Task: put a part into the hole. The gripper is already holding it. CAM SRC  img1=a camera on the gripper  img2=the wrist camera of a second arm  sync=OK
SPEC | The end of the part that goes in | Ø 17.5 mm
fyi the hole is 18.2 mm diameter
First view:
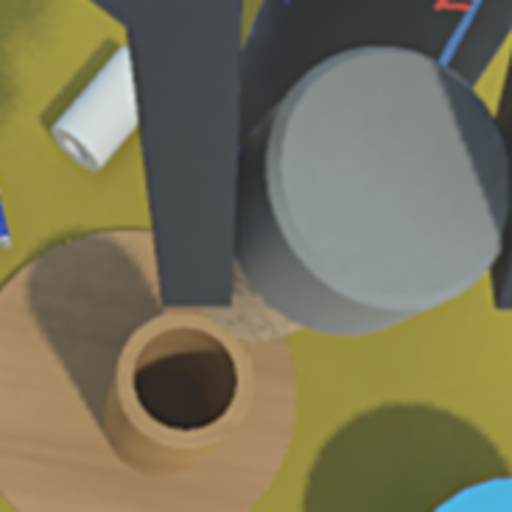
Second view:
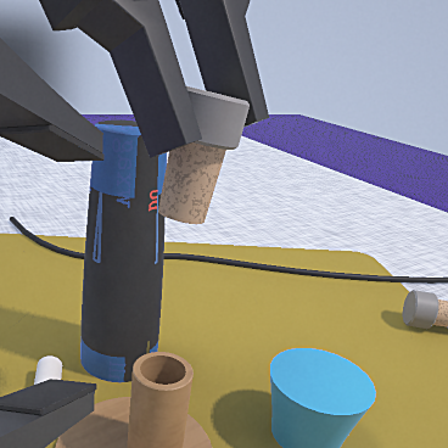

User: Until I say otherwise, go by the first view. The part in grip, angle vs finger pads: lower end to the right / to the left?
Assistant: left
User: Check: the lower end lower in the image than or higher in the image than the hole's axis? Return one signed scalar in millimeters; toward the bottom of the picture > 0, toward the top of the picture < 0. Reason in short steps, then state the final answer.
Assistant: Lower end at (256, 275), hole at (185, 378)
Gap along the axis ≈ 63.6 mm
Pushed straight in, it lands at (194, 376)
Its miss has a component of 2.9 px toward the top of the picture
Scale that way ≈ 5.71 px/mm
Offset = 2.9 / 5.71 = 0.5 mm
Answer: -0.5
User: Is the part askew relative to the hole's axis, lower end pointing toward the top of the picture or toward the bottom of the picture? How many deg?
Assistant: 2° up
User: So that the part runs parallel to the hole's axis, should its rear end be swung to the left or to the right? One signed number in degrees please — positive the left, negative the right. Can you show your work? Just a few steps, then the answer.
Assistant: Lower end at (256, 275)
30 mm back along its center line: (355, 205)
If it were straight, that would be at (308, 192)
The difference has a component of 47.8 px to the right
At about 10.05 px/mm, that's 47.8 / 10.05 = 4.8 mm
Its rear end leans asin(4.8 / 30) = 9° that way, so its lower end points to the left
Answer: 9
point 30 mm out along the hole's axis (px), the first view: (207, 340)
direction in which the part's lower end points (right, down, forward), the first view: [-0.25, 0.05, 0.97]
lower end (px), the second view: (181, 215)
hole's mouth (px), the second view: (163, 369)
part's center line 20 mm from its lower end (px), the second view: (196, 156)
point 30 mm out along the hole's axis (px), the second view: (170, 303)
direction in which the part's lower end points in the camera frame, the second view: [-0.23, 0.90, 0.37]
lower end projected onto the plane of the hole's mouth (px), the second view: (165, 367)
